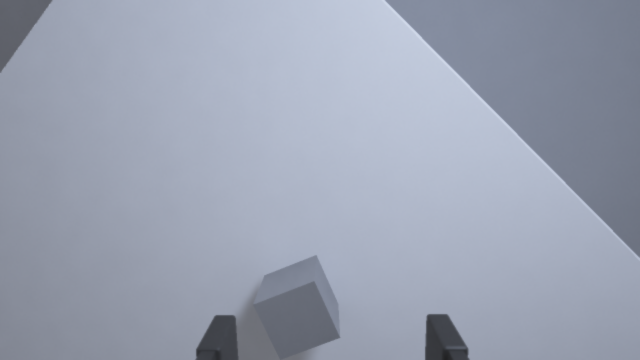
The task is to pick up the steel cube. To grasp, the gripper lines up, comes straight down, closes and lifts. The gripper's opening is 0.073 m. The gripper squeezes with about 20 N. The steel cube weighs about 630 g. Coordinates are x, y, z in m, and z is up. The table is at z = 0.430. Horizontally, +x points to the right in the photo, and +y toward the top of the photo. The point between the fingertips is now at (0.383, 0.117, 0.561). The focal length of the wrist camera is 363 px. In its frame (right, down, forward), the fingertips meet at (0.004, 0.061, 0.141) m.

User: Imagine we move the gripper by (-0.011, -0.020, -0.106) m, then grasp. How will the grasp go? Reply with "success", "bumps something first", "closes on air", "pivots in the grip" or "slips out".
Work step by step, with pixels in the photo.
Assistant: Open fingertips: (260, 270) and (366, 269)
Their height above the table: 0.025 m
Way in: clear.
The fingers overlap it by 0.018 m from their tips.
They meet a corner or a slope.
That's too steep for friction to hold.
Answer: slips out
